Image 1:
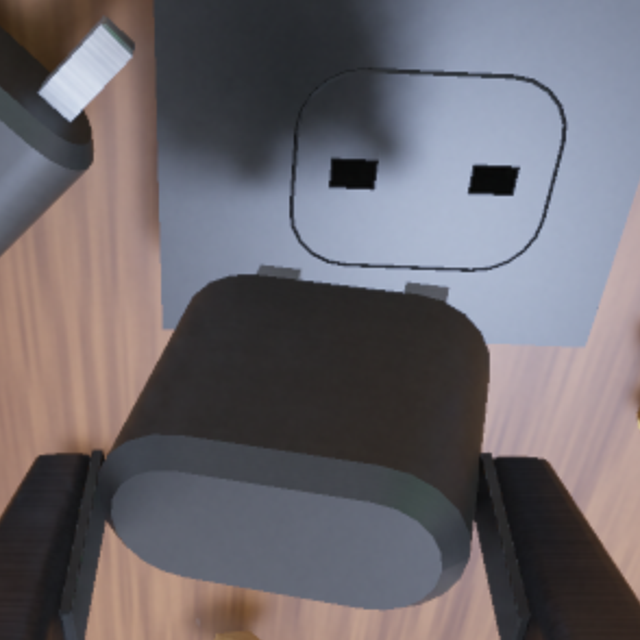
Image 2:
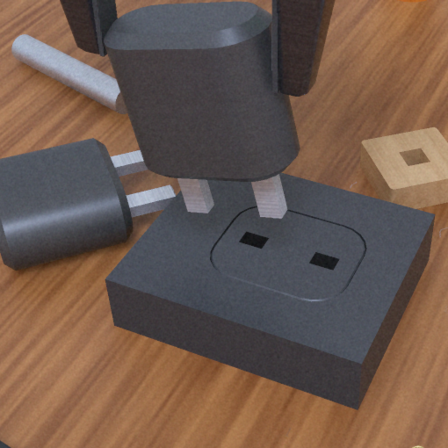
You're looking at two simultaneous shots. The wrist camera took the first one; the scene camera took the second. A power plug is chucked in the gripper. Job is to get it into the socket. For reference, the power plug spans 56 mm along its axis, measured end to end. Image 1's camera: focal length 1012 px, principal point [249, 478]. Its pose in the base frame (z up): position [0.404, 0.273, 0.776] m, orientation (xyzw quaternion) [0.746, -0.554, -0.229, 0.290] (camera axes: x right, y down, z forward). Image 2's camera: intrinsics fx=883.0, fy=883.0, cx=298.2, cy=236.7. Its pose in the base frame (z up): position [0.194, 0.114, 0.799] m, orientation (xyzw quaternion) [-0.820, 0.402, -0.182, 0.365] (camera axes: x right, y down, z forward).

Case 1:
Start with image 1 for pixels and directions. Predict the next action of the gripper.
Swing the power plug's back end 11.7° right and 4.5° to the far side, pivoting on its tip. Roll it 2.6° clockwise, as seen from its back end. Move the power plug 13 mm right and 6 mm to the near side. Then push it straight in.
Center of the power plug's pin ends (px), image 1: [353, 285]
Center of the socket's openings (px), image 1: [423, 177]
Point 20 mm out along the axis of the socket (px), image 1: [438, 243]
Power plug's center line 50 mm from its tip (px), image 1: [282, 508]
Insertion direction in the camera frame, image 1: [0.02, -0.69, 0.73]
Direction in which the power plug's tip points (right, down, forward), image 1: [0.24, -0.65, 0.73]
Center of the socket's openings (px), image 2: [288, 250]
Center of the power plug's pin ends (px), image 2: [237, 212]
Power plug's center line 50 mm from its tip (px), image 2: [189, 39]
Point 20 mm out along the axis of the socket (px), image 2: [288, 196]
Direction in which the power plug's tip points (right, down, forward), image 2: [0.19, 0.80, 0.57]
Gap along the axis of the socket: 18 mm
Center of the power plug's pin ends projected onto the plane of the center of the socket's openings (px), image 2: [239, 259]
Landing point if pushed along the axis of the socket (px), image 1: [347, 226]

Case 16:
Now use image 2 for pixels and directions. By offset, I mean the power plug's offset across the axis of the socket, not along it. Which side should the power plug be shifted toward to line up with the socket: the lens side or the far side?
the far side

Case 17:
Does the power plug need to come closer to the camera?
No.
